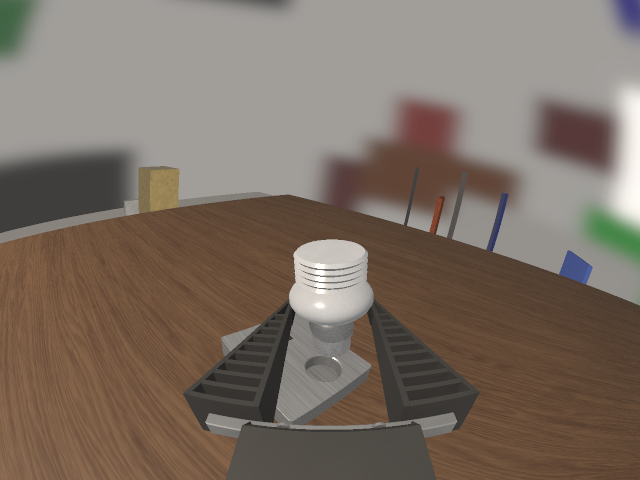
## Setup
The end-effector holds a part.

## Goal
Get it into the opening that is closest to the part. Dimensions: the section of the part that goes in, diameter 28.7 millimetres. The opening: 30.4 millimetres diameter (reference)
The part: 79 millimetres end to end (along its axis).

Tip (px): [331, 345]
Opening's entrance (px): [323, 367]
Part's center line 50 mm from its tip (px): [331, 291]
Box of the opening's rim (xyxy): [305, 355, 341, 381]
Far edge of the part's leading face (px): [334, 334]
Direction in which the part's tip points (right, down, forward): [0.02, 0.95, 0.30]
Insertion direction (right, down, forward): [-0.15, 0.94, 0.30]
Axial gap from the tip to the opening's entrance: 26.2 mm
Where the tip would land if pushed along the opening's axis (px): [326, 367]
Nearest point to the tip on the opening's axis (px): [328, 345]
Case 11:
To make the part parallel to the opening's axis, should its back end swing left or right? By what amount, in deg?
Right, 10°
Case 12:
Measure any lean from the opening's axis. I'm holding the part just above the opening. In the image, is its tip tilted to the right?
Yes
